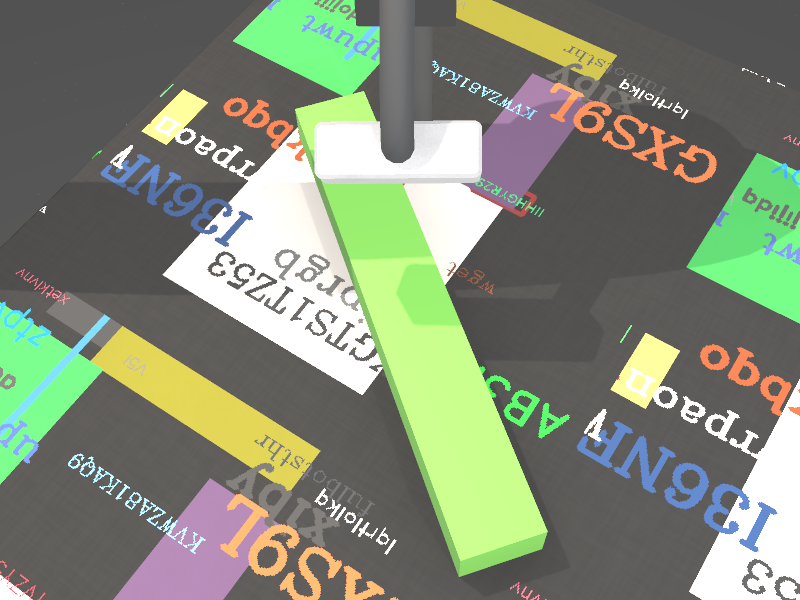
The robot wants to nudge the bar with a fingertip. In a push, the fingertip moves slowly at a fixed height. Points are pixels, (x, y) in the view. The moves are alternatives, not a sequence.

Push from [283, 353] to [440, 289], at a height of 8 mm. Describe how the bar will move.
It slides, and turns clockwise by about 20° (seen from above).

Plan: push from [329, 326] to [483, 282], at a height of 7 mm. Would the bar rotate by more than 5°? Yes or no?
Yes
